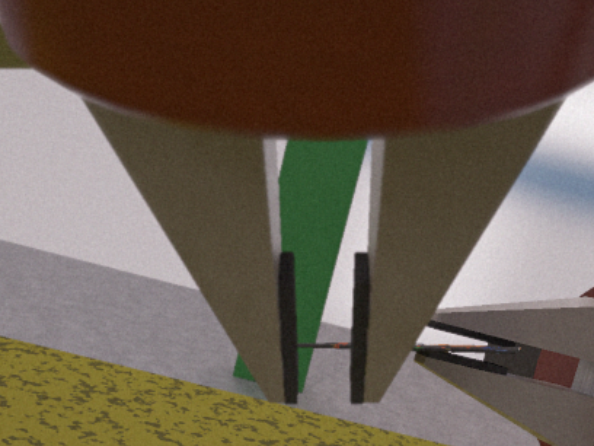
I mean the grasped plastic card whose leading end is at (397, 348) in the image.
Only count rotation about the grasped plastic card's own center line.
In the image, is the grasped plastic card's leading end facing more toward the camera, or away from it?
toward
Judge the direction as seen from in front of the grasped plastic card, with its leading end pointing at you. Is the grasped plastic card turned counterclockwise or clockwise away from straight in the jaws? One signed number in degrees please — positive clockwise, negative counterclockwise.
-13.7
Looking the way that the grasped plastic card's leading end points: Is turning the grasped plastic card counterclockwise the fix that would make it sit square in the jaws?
yes
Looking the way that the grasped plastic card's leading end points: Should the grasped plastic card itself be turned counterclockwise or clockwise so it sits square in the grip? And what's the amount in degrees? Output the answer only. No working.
13.7° counterclockwise
